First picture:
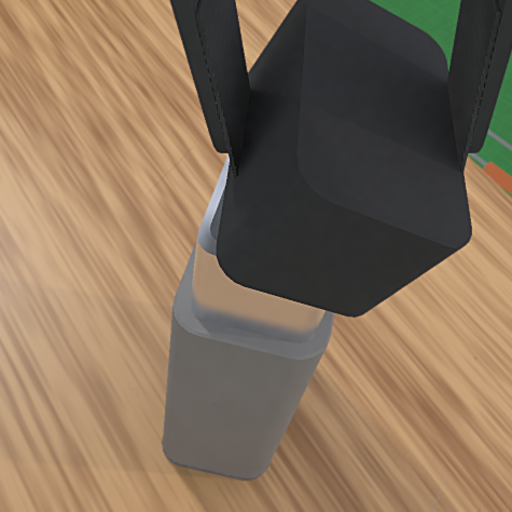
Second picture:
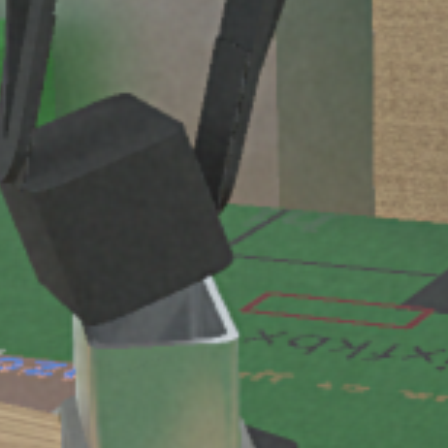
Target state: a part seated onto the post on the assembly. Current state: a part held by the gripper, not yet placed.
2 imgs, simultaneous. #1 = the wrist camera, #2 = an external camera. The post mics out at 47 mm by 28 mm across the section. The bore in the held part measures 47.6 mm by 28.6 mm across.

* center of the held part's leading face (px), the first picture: (303, 186)
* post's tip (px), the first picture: (291, 177)
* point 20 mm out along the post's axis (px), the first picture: (311, 106)
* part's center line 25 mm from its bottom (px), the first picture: (377, 108)
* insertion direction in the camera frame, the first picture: [-0.25, 0.64, 0.73]
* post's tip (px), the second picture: (152, 309)
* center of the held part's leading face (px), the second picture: (133, 270)
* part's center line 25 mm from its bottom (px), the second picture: (86, 152)
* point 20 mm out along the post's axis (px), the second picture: (148, 208)
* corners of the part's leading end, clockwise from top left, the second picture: (32, 276), (172, 214), (242, 262), (91, 331)
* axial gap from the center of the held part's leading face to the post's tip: 6 mm
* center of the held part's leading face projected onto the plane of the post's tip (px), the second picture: (134, 300)
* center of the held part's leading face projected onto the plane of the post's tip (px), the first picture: (297, 205)
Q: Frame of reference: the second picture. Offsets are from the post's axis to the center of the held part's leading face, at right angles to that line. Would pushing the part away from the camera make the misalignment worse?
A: Yes
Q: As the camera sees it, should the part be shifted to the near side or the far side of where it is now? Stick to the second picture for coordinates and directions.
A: the near side
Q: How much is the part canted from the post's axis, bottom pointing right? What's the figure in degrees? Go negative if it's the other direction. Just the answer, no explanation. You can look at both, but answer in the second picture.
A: 19
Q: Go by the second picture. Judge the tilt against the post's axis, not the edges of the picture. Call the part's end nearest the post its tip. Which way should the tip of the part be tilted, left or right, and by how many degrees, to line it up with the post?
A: Left, 19 degrees
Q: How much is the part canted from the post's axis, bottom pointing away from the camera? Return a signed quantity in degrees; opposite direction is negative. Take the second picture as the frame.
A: 1
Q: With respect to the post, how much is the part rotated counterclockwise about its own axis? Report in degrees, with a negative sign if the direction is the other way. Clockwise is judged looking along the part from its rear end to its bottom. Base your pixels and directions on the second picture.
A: 9
